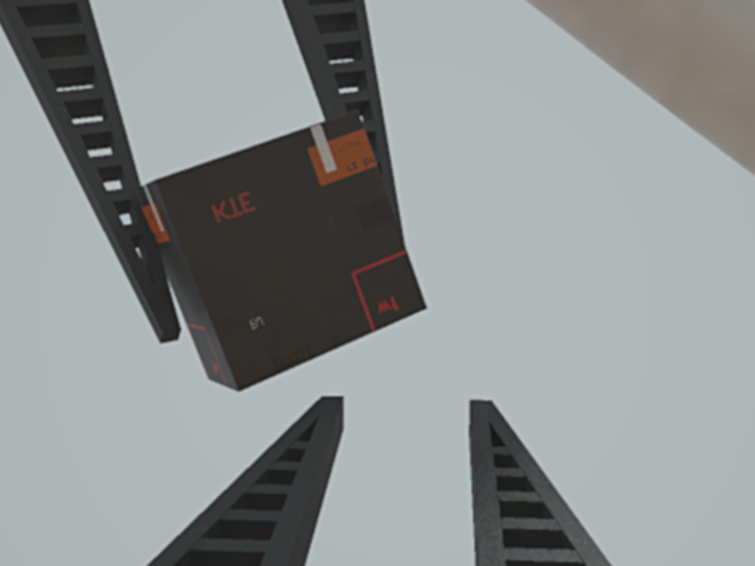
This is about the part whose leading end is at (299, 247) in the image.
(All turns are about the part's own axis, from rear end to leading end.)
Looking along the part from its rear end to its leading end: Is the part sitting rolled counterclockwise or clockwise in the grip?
Clockwise

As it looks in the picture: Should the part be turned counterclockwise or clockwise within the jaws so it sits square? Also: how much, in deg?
Clockwise, 10.9°
